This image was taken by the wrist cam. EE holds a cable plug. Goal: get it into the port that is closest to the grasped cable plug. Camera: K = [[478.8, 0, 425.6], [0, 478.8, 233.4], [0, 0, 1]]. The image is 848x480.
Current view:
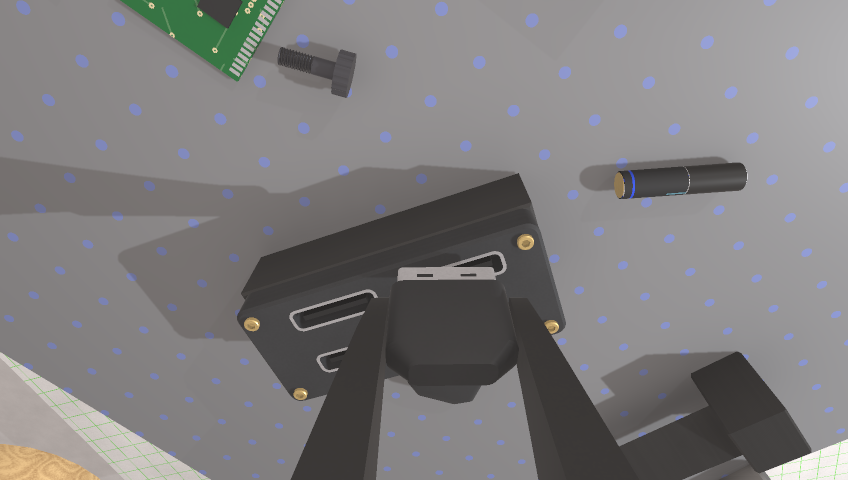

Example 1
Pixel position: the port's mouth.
[457, 274]
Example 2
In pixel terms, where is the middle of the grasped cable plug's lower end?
[445, 275]
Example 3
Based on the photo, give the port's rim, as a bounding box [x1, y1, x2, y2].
[412, 254, 502, 293]
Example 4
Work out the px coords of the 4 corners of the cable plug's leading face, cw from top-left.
[397, 266], [494, 266], [492, 283], [398, 283]
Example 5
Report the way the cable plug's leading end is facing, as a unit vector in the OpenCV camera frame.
[-0.01, -0.55, 0.84]
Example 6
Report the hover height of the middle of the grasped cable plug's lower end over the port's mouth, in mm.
6.6 mm
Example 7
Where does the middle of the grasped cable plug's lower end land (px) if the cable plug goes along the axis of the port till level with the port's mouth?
[445, 263]
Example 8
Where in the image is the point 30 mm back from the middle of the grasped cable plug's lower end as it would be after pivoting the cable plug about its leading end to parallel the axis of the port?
[450, 340]
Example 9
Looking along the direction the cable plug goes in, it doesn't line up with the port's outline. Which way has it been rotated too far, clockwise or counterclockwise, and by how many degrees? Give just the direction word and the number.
clockwise 20
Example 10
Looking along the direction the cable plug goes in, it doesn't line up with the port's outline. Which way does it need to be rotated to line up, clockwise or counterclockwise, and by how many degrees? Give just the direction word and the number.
counterclockwise 20
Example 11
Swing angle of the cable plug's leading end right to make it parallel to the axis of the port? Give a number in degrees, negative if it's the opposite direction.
0
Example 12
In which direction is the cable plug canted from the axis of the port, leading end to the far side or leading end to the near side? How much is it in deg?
near side, 4°
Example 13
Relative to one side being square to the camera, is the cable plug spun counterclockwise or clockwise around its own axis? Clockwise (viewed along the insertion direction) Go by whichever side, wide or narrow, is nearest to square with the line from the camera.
clockwise
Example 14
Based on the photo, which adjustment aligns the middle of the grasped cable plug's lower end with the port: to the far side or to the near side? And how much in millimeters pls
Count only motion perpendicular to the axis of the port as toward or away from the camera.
far side, 4.7 mm
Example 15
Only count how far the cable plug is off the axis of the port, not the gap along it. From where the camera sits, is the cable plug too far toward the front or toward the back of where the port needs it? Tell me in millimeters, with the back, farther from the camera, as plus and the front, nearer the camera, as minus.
-4.7 mm
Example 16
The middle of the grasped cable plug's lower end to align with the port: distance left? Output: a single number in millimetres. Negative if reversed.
-3.6
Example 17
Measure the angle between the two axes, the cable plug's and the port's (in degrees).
4°
